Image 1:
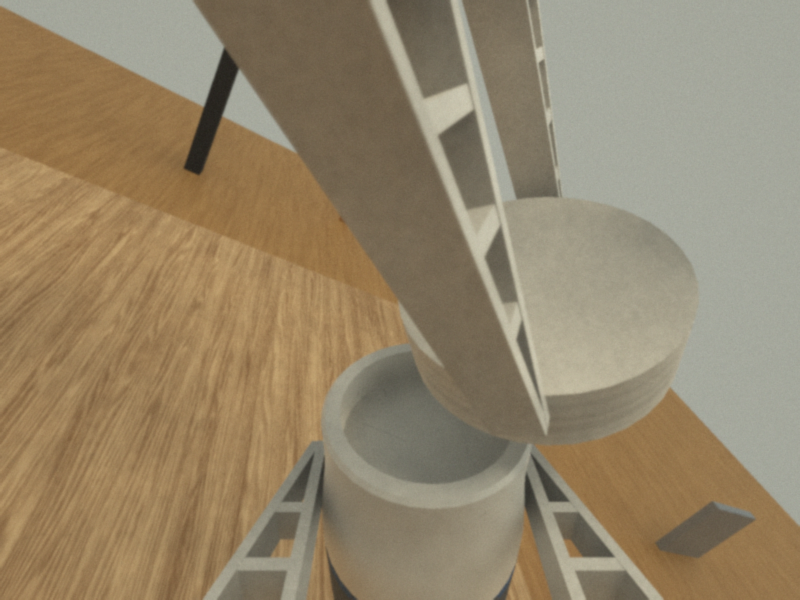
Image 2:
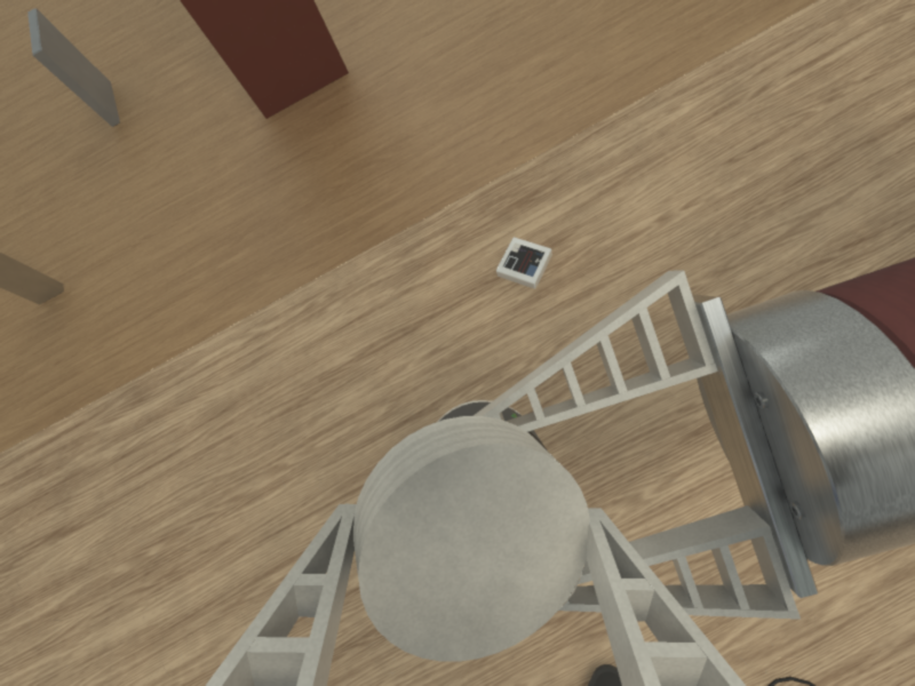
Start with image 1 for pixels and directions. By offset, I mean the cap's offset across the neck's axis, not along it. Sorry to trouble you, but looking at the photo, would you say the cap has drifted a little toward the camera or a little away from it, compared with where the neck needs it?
away
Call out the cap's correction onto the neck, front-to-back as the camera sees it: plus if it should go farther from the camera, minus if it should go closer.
-10.6 mm
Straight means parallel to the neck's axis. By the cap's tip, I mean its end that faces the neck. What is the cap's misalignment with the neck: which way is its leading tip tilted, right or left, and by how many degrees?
Right, 10 degrees
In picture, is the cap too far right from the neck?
Yes
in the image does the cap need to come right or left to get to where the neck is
left
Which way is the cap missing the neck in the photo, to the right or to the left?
It's missing it to the right.
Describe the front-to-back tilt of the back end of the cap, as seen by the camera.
Leaning toward the camera
